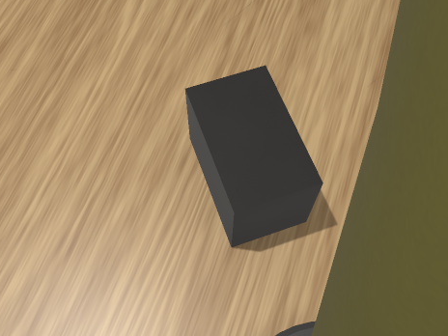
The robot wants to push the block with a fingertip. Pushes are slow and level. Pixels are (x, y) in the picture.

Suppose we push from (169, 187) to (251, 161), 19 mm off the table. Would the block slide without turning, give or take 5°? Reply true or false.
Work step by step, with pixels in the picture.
In the picture, it goes mostly right.
The center of mass is at (248, 158). Projected to the push's height, it's at (247, 162).
The push's line passes through the center of mass.
Pushing right, through the center of mass, slides it with almost no turn.
Answer: true
